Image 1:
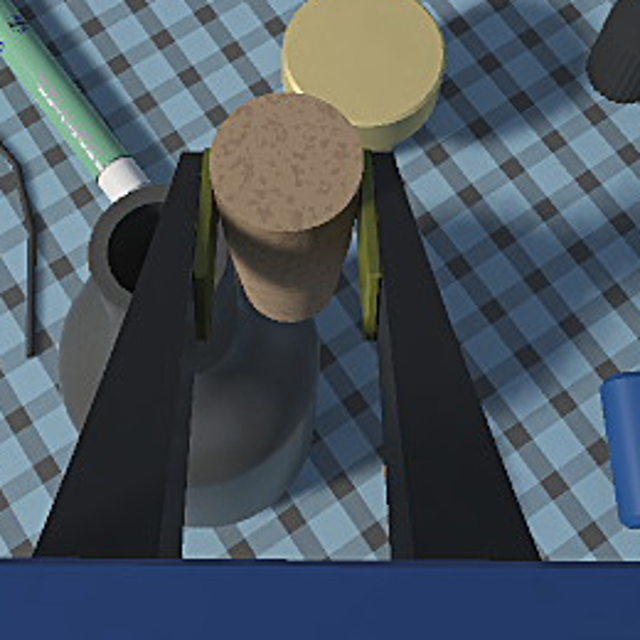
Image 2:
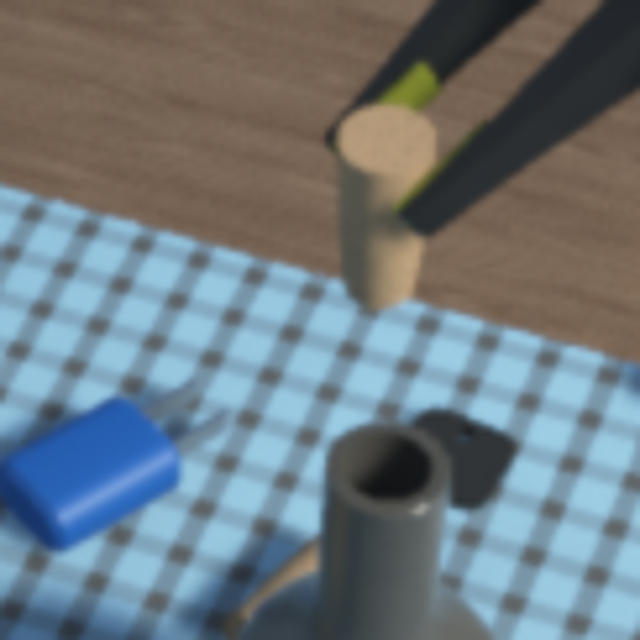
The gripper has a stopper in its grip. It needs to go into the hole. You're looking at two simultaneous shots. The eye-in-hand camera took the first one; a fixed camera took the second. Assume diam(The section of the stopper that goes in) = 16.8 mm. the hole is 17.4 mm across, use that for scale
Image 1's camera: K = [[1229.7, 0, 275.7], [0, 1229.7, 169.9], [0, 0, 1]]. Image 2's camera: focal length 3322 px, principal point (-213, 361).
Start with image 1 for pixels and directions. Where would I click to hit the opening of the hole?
(158, 250)
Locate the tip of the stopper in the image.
(290, 276)
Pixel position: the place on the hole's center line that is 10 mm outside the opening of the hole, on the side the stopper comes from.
(152, 229)
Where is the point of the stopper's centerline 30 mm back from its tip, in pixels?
(287, 192)
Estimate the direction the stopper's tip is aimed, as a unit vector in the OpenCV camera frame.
[0.02, 0.42, 0.91]
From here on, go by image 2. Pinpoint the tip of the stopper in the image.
(378, 282)
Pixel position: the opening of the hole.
(387, 466)
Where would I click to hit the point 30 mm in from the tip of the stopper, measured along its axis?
(385, 174)
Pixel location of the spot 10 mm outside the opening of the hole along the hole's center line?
(390, 432)
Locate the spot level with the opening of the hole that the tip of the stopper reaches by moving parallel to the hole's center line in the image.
(371, 369)
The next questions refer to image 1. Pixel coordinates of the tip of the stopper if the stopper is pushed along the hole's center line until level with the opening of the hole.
(289, 324)
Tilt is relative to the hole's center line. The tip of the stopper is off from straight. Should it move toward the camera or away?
away
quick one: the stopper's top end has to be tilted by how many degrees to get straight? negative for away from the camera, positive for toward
+2°
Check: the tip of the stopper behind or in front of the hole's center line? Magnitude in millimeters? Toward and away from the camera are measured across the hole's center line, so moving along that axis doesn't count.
in front, 16.2 mm
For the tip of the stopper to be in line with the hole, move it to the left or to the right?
left
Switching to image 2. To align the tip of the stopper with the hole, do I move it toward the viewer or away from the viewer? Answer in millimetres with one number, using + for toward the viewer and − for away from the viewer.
24.9
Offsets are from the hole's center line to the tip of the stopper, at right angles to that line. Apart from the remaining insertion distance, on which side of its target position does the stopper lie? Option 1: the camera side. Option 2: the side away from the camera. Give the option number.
2
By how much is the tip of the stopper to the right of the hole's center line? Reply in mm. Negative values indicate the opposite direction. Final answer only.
-4.6
